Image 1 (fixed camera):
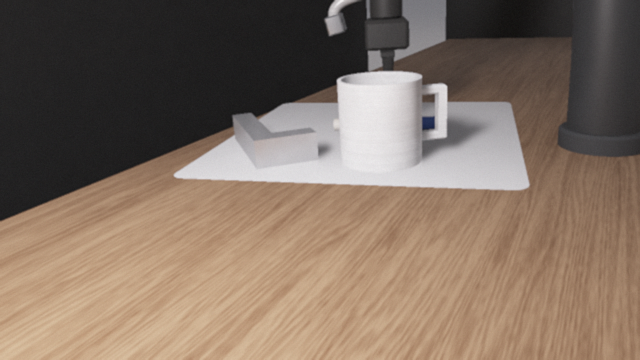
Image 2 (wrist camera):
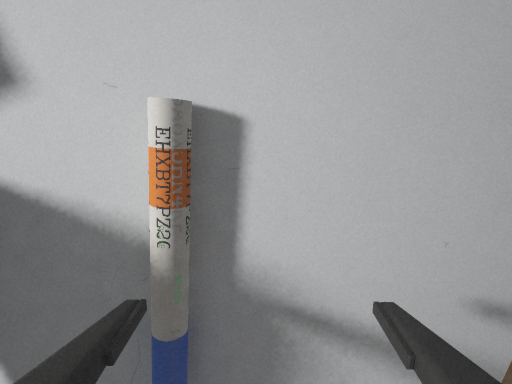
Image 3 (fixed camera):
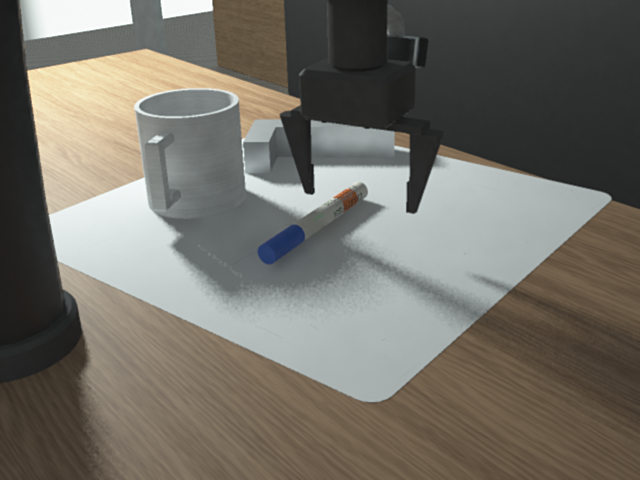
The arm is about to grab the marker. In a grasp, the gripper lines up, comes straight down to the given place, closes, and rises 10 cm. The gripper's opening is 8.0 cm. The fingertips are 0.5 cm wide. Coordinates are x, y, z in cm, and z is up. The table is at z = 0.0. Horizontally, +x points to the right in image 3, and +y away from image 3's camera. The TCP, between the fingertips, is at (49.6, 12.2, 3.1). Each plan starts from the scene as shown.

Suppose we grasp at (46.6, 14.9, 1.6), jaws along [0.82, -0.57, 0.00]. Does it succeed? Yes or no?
No

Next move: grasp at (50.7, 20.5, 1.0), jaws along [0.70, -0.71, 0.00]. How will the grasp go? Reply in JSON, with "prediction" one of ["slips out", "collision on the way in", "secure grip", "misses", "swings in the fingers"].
{"prediction": "misses"}

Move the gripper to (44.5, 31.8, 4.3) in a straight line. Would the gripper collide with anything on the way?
No

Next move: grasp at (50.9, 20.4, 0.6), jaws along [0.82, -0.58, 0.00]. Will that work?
No.

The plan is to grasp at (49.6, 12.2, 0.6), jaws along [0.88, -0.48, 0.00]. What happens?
A finger hits the marker on the way in.

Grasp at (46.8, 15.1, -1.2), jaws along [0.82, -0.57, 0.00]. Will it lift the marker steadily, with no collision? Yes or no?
No

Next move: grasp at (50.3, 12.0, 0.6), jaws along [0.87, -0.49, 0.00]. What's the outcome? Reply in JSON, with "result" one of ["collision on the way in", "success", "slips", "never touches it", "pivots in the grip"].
{"result": "collision on the way in"}

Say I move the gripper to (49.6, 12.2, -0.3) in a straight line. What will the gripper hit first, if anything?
The marker
